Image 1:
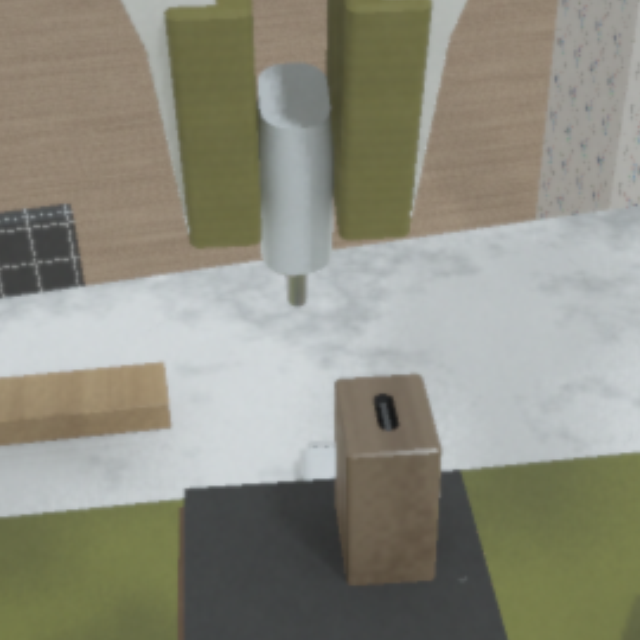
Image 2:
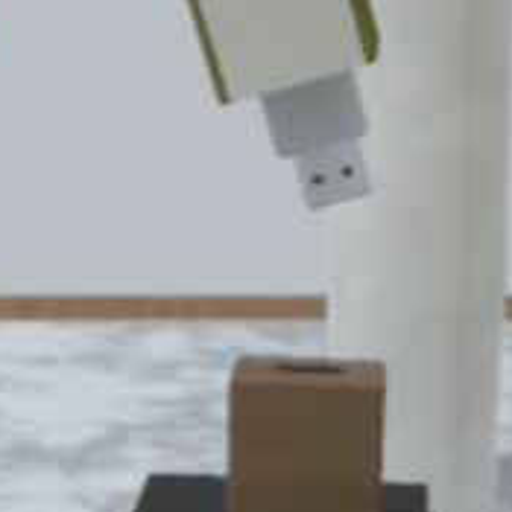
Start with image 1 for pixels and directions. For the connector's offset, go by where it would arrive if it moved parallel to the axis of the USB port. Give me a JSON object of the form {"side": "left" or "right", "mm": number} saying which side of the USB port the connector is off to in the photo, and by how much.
{"side": "left", "mm": 11}

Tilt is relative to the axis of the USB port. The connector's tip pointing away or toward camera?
away

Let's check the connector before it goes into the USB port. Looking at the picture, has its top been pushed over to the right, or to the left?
Right

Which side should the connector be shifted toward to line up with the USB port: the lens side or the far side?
the lens side

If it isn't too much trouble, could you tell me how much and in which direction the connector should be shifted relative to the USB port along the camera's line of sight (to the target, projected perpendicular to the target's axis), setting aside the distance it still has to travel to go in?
2 mm toward the camera

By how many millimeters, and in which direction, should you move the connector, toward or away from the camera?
2 mm toward the camera
